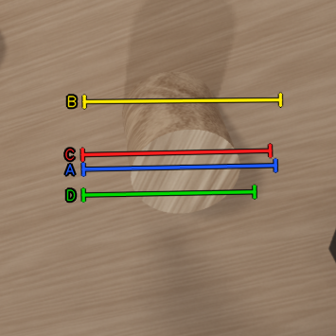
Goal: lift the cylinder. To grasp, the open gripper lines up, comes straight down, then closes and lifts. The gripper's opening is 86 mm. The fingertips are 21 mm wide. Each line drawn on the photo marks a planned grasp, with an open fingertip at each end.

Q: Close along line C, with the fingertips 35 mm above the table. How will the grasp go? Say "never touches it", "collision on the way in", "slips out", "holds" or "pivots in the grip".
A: holds
